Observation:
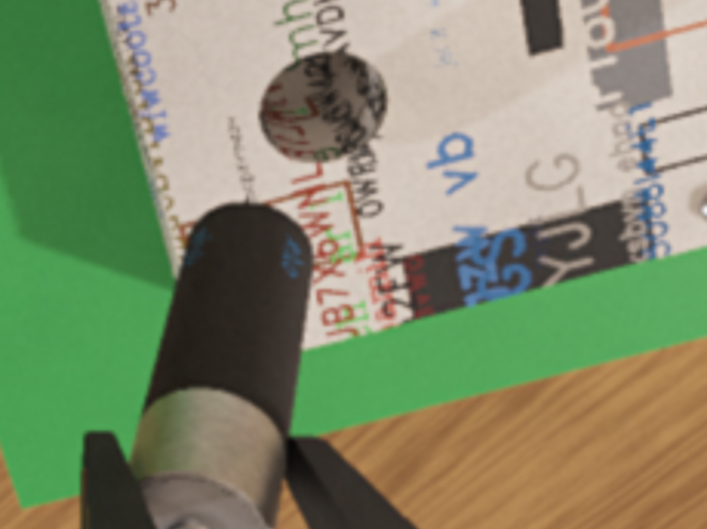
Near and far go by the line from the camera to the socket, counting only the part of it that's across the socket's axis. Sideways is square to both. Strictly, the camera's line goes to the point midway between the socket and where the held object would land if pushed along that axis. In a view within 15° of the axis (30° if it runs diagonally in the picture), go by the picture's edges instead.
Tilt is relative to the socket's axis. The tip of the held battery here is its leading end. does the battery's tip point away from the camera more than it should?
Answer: yes

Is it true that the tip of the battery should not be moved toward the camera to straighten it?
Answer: No

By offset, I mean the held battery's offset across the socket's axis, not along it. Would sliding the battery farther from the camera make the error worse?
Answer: Yes

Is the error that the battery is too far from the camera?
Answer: Yes

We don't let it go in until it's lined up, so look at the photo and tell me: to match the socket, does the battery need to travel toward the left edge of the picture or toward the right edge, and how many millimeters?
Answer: Toward the right edge, 14.9 mm

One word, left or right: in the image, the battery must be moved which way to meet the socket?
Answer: right

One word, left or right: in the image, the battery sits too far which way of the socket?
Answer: left

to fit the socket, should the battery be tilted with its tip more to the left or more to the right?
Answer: left

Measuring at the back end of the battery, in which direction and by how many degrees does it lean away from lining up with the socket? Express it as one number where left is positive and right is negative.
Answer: +17°
